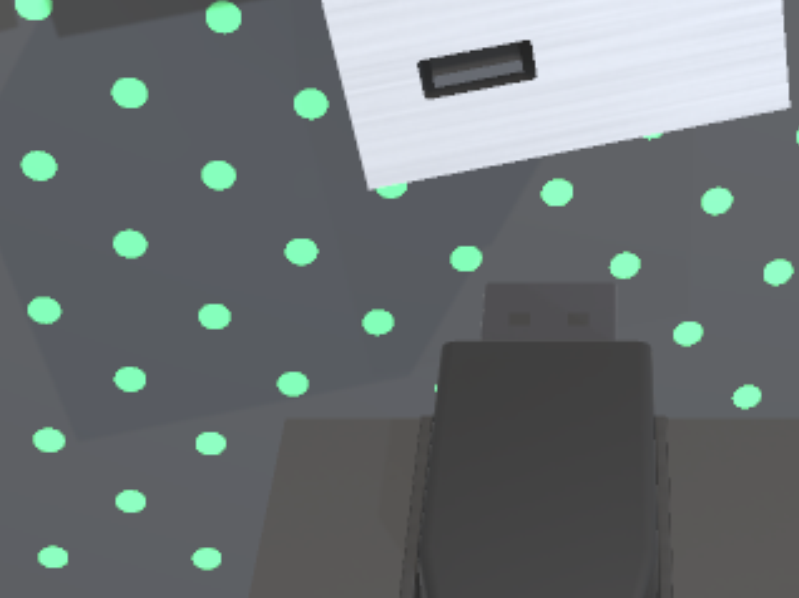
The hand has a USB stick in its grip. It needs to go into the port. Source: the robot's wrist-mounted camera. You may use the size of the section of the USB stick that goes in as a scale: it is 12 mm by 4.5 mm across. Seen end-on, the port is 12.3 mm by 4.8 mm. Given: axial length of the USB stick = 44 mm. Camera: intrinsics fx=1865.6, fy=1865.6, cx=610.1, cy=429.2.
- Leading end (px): (551, 301)
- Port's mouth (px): (477, 70)
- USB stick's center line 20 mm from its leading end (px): (545, 443)
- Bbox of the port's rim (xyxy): [416, 39, 537, 100]
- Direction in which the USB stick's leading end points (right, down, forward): [0.00, -0.65, 0.76]
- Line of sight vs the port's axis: 28°
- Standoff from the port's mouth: 38 mm
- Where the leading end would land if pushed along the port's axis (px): (505, 101)
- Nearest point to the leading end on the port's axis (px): (519, 267)
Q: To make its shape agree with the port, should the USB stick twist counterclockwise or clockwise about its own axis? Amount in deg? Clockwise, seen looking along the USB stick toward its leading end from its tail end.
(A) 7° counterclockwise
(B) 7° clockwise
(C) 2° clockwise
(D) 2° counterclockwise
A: A
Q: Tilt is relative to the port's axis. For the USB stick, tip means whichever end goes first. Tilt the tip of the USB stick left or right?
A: Left
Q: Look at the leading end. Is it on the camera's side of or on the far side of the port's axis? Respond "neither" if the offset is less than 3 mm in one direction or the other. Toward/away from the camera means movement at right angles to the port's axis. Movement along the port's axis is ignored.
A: Far side
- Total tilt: 9°
